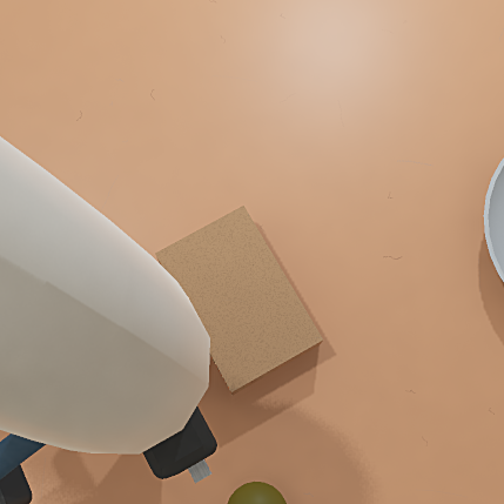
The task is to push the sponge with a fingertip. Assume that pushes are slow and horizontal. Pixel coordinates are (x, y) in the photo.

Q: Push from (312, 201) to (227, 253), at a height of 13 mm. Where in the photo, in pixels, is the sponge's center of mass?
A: (238, 300)

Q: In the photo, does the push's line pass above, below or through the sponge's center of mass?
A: Above it

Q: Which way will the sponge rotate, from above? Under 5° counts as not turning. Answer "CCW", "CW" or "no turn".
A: CCW
